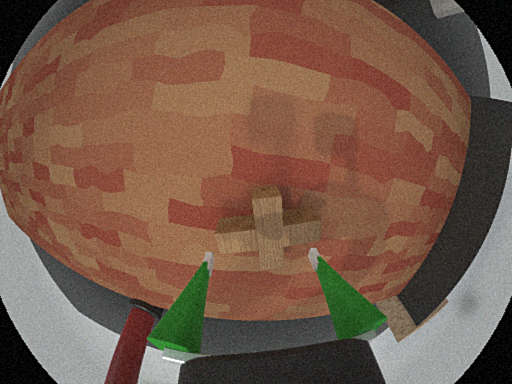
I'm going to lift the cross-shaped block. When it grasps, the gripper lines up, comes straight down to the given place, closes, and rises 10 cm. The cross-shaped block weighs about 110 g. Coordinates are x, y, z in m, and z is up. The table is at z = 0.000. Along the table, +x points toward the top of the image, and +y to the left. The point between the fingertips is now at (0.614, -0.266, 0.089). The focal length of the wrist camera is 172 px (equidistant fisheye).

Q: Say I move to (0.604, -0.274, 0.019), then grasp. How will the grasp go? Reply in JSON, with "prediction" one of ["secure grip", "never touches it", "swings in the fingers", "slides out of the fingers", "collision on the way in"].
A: {"prediction": "collision on the way in"}

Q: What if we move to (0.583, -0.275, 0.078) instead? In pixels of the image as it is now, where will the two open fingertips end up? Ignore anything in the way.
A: (229, 273) and (308, 268)

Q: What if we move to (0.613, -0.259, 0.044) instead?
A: (213, 224) and (287, 222)

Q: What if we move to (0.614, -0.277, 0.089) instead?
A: (228, 256) and (321, 250)

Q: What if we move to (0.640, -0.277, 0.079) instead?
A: (226, 218) and (323, 215)
